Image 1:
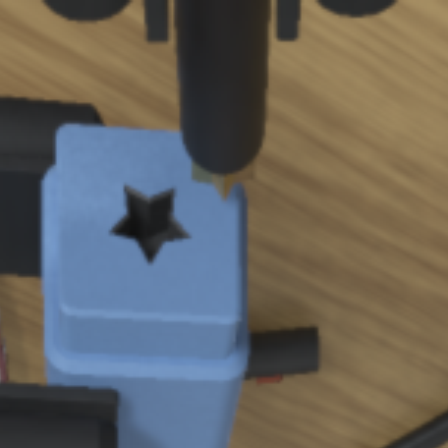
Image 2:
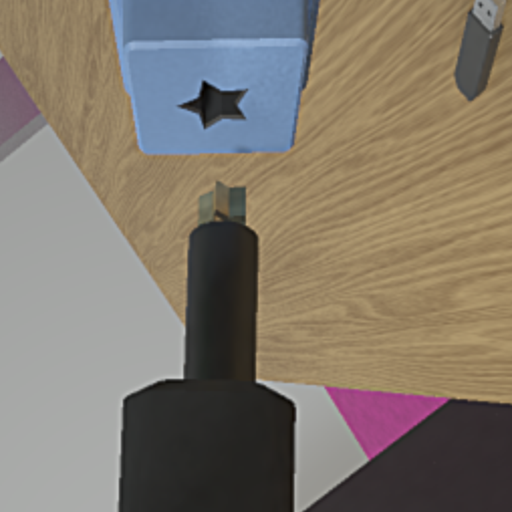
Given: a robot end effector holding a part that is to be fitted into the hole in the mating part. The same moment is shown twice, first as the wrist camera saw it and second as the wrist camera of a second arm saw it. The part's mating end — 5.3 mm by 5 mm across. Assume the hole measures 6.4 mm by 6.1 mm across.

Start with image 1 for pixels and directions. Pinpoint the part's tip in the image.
(223, 170)

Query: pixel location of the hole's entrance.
(149, 221)

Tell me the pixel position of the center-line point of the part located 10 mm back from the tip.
(222, 78)

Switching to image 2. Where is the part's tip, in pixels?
(225, 196)

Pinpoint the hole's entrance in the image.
(215, 105)

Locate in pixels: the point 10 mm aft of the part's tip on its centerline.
(222, 286)

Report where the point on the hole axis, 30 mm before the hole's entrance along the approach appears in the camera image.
(219, 412)

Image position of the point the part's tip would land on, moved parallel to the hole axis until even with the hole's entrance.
(224, 142)

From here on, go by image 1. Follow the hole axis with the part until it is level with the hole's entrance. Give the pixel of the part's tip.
(216, 215)

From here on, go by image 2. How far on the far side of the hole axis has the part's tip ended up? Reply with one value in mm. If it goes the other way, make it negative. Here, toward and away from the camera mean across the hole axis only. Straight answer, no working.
5.9

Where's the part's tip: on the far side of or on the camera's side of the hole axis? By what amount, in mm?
5.9 mm to the far side

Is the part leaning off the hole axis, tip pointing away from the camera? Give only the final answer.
yes

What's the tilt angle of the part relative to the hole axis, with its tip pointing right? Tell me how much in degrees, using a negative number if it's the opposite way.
2.2

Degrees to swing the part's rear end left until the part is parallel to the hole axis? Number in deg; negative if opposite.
-2.2
